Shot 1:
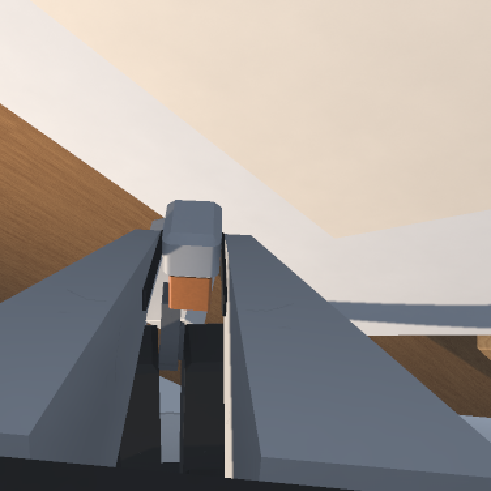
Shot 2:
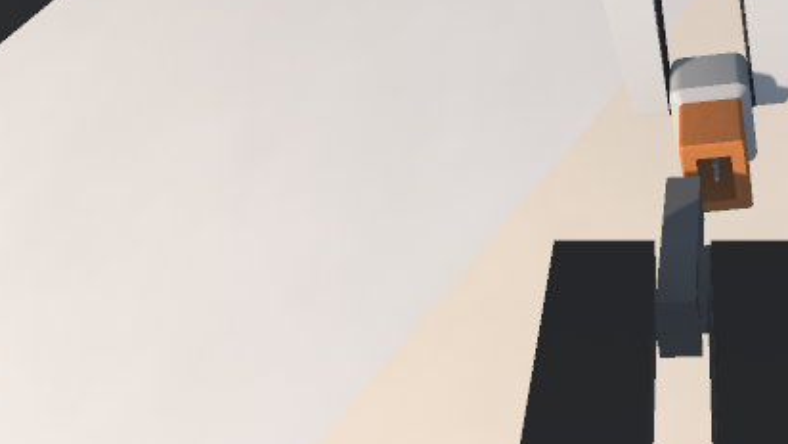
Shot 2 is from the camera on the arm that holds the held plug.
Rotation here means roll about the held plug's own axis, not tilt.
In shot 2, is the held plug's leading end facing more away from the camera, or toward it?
Away
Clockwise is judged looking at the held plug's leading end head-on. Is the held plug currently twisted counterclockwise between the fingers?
No
